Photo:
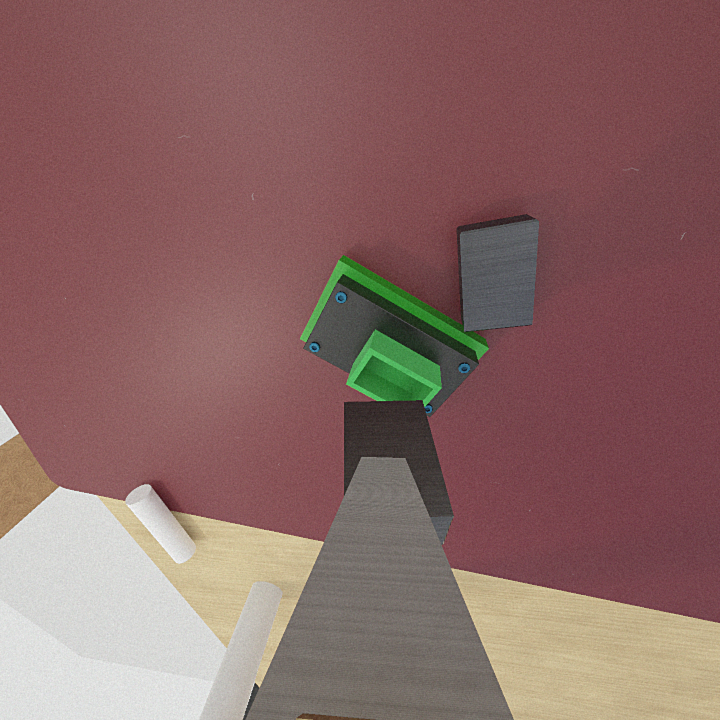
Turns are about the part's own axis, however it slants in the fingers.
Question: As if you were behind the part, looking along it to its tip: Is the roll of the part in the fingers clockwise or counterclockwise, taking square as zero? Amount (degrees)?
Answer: clockwise, 2°
